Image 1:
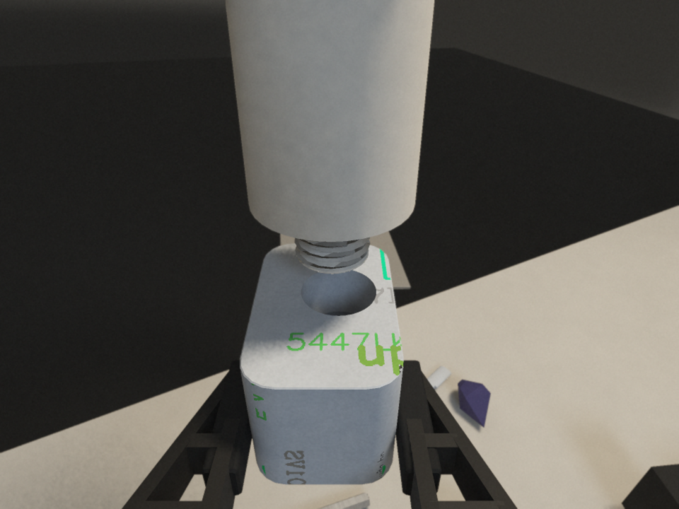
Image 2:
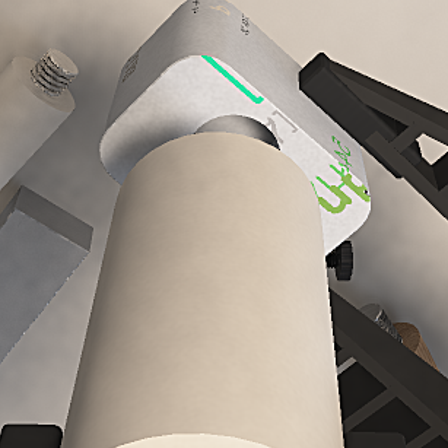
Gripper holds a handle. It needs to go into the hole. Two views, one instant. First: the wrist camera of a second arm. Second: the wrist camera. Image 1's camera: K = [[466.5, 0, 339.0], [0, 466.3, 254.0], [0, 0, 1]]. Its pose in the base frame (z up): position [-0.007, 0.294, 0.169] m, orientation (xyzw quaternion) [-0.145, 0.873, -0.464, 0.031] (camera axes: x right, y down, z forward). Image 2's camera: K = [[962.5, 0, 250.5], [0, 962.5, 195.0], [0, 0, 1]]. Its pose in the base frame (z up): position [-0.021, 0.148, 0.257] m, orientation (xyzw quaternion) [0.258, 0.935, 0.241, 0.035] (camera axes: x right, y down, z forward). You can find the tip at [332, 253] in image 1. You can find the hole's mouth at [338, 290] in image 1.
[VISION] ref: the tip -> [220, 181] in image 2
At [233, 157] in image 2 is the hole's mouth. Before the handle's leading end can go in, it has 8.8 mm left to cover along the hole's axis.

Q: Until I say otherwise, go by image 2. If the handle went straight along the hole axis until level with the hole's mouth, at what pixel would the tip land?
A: [221, 156]
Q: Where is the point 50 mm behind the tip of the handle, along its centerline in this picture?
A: [208, 383]
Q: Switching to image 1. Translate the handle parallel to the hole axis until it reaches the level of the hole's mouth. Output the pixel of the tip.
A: [332, 286]
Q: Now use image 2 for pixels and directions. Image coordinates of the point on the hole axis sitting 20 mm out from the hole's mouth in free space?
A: [231, 217]
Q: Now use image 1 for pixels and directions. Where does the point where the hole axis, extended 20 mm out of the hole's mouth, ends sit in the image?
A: [338, 211]
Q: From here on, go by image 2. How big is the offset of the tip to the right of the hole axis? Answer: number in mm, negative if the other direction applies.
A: -2
